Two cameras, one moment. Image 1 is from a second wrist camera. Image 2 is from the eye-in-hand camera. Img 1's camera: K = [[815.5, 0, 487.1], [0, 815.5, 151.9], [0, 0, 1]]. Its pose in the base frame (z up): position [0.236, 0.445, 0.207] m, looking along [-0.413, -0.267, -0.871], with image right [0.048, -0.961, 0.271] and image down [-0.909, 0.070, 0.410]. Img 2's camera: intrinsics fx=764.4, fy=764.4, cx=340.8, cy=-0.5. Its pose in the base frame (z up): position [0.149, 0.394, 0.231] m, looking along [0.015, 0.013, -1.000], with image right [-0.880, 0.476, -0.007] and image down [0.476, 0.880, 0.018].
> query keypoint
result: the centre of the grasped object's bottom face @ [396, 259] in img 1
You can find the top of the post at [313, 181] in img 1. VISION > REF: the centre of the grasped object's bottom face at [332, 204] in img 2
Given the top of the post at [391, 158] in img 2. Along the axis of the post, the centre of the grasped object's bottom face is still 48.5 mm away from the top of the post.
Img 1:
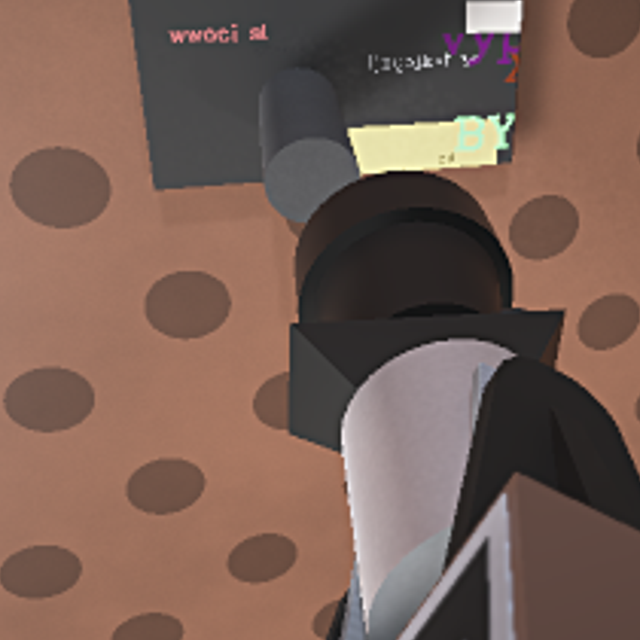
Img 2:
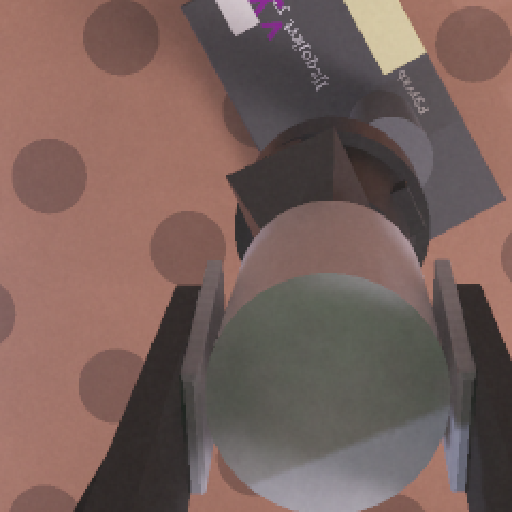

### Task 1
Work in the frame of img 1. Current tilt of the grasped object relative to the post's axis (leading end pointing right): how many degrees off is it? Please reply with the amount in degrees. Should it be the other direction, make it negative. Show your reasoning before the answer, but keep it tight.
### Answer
Leading end at [396, 259]
30 mm back along its center line: [434, 389]
If it were straight, that would be at [439, 389]
The difference has a component of 5.1 px left
At about 8.34 px/mm, that's 5.1 / 8.34 = 0.6 mm
Its back end leans asin(0.6 / 30) = 1° that way, so its leading end points right
Answer: 1
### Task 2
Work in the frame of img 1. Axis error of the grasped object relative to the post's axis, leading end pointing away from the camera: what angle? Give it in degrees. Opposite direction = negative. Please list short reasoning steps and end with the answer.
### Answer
If it were straight, the grasped object would be seen about 33° from end-on
It's seen about 33° from end-on
Its back end leans 33 - 33 = 0°
Answer: 0
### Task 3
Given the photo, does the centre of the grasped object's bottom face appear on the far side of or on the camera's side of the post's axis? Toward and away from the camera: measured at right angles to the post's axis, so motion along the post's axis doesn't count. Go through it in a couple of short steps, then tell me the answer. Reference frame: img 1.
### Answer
Img 1: leading end at [396, 259], post at [313, 181]
Img 2: leading end at [332, 204], post at [391, 158]
Let g be the gap along the axis, d the offset away from img 1's camera, and s the offset to the right in img 1
s ≈ 10.6 mm
In img 1 it looks 14.1 mm out along the axis: 0.45 g + 0.89 d - 0.06 s = 14.1
In img 2 it looks -11.7 mm across the axis (right is positive): 0.91 d - 0.42 s = -11.7
Solving: g = 48.5 mm, d = -8.0 mm
Answer: camera's side
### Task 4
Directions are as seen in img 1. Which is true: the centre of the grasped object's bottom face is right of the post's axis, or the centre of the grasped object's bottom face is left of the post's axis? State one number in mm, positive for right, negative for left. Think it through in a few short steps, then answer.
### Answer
Leading end at [396, 259], post at [313, 181]
Gap along the axis ≈ 48.5 mm
Pushed straight on, it lands at [355, 135]
Its miss has a component of 52.1 px right
Scale that way ≈ 4.94 px/mm
Offset = 52.1 / 4.94 = 10.5 mm
Answer: 10.5
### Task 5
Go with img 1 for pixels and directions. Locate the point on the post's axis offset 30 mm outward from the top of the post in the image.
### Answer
[328, 257]
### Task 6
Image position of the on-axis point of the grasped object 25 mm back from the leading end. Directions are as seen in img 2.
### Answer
[331, 259]
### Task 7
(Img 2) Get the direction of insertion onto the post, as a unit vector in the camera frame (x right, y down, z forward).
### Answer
[0.01, -0.02, 1.00]
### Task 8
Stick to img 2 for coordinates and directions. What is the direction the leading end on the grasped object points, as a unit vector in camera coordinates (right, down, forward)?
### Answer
[0.00, -0.04, 1.00]
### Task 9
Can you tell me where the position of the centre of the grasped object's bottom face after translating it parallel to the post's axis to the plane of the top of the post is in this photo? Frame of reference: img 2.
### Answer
[336, 145]
